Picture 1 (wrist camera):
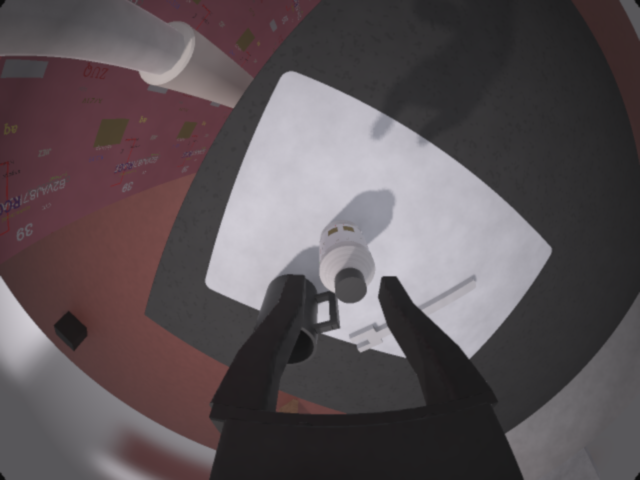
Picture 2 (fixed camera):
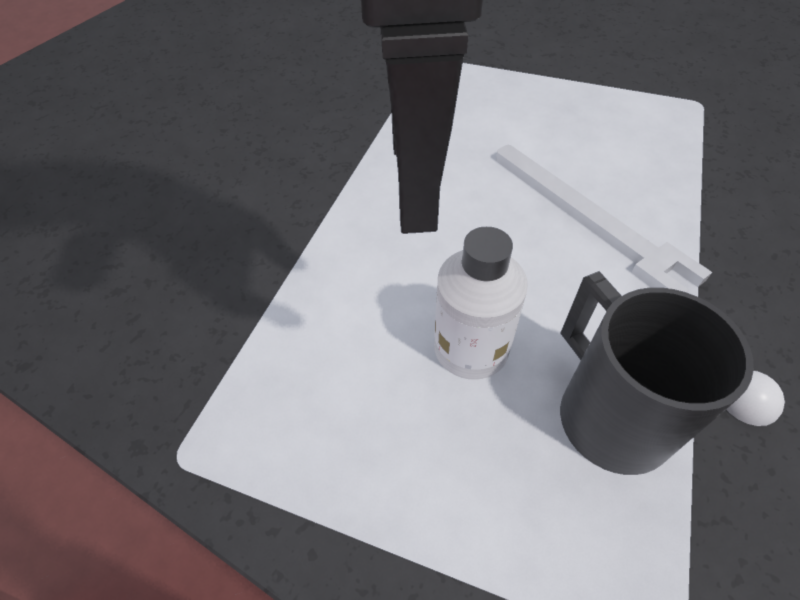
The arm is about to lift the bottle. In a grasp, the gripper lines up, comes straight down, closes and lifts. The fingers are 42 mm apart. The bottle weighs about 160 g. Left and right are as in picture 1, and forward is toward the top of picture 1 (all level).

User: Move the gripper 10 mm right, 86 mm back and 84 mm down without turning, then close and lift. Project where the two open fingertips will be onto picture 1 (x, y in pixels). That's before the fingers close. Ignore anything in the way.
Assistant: [322, 310] and [362, 311]

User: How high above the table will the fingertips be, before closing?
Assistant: 88 mm

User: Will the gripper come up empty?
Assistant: Yes

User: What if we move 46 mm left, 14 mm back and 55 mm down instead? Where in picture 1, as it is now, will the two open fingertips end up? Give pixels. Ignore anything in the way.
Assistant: [253, 262] and [304, 264]

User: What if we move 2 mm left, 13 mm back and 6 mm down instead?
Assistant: [303, 299] and [371, 300]

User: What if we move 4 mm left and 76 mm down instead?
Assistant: [305, 236] and [355, 237]

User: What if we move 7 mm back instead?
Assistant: [305, 296] and [377, 297]

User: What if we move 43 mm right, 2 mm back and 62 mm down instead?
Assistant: [363, 245] and [412, 246]

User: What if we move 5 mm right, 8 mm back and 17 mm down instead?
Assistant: [315, 282] and [380, 283]

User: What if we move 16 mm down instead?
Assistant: [306, 272] and [374, 273]

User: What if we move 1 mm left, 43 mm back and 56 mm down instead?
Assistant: [309, 292] and [358, 293]
